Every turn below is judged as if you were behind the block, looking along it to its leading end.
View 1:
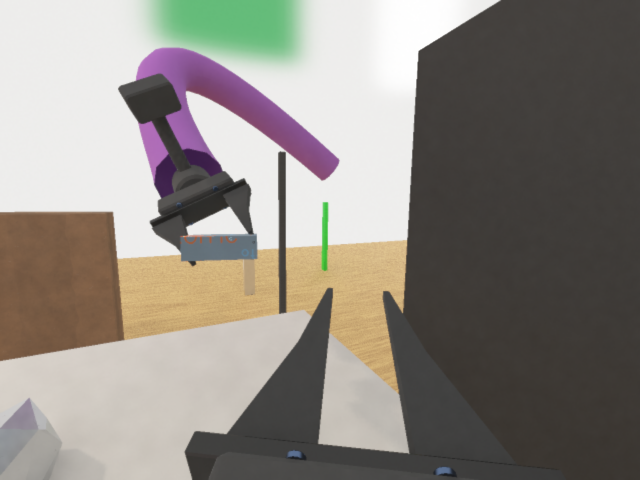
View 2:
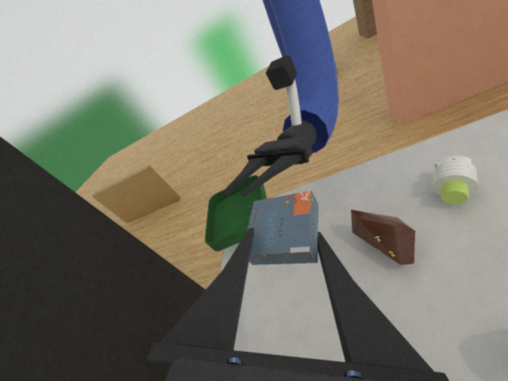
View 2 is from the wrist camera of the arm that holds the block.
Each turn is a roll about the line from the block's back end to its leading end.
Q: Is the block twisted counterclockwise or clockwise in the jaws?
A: Counterclockwise
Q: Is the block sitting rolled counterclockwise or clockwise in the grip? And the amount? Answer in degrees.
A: 27 deg counterclockwise
